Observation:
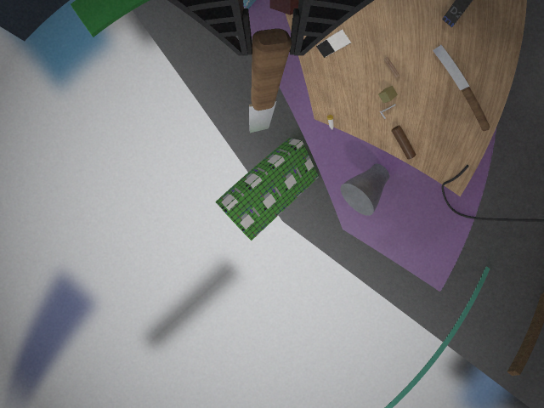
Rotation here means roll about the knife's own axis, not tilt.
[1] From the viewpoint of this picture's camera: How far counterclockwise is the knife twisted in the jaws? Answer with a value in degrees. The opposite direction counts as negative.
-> 14.6
